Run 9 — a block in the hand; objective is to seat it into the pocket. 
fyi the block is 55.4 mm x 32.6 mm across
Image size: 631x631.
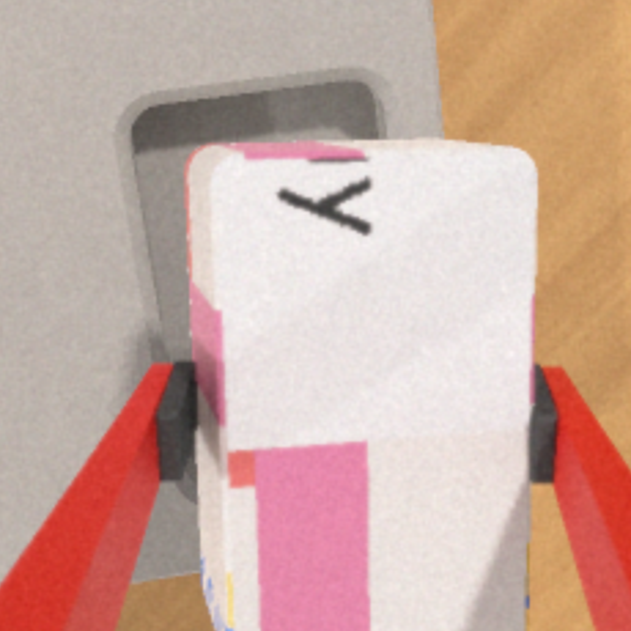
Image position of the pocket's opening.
(282, 298)
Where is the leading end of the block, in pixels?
(329, 377)
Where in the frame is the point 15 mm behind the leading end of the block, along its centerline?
(358, 406)
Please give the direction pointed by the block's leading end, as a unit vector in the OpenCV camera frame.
[-0.23, -0.22, 0.95]
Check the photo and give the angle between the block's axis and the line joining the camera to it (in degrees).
17
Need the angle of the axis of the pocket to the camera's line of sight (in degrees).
15
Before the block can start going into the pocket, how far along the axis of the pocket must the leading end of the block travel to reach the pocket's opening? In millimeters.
36 mm
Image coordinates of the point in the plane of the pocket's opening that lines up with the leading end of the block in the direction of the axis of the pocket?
(301, 300)
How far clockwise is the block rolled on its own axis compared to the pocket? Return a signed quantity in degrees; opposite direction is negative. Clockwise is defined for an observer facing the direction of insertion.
7
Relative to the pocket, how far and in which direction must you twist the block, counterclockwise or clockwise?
Twist it 7° counterclockwise.
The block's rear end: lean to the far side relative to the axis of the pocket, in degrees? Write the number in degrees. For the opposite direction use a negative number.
-4
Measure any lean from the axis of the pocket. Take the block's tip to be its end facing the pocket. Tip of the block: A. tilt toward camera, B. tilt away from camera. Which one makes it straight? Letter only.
A
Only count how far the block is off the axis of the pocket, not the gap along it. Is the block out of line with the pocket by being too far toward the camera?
No
